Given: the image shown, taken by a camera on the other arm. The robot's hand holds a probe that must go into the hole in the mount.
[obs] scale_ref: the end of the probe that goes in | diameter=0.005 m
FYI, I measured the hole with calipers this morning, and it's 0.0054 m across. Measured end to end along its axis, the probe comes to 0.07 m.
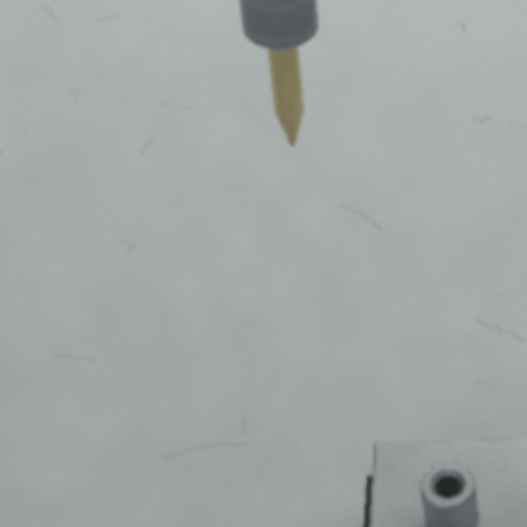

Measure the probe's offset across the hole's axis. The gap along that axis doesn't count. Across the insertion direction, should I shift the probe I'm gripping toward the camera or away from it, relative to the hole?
I should shift it toward the camera.
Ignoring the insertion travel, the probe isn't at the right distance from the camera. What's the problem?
It's too far from the camera.
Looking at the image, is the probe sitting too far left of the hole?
Yes
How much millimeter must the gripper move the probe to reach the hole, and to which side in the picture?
17.6 mm to the right
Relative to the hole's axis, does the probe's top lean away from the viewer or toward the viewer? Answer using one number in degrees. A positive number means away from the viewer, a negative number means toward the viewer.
6
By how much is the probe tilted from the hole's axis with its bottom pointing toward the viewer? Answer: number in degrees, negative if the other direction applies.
6
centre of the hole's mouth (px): (447, 484)
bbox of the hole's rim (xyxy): [434, 473, 461, 495]
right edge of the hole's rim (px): (460, 481)
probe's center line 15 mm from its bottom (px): (285, 73)
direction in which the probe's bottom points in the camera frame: [-0.05, 0.67, 0.74]
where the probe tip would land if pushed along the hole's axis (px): (349, 422)
